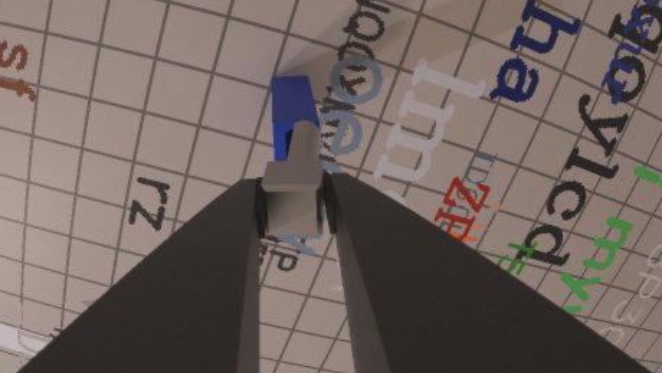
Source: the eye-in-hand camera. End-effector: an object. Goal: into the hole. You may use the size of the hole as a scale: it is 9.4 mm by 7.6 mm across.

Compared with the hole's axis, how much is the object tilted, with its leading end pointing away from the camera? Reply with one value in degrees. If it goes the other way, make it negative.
0
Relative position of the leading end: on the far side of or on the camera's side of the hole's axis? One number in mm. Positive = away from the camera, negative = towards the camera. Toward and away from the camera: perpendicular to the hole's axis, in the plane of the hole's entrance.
-2.9
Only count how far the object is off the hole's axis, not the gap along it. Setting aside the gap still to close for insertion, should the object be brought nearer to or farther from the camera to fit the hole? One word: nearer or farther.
farther
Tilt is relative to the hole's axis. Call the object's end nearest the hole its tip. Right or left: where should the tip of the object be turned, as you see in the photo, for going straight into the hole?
left
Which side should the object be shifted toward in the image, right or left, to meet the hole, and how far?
Left, 2.4 mm
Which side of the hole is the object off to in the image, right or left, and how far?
Right, 2.4 mm
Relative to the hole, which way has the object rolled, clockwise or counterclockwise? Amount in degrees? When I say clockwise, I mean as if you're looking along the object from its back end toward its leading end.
1 deg counterclockwise
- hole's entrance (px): (296, 145)
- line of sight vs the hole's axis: 23 deg
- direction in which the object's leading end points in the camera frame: [0.14, -0.49, 0.86]
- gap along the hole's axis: 0.5 mm
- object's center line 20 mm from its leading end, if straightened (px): (309, 167)
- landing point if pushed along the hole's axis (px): (304, 134)
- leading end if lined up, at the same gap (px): (297, 146)
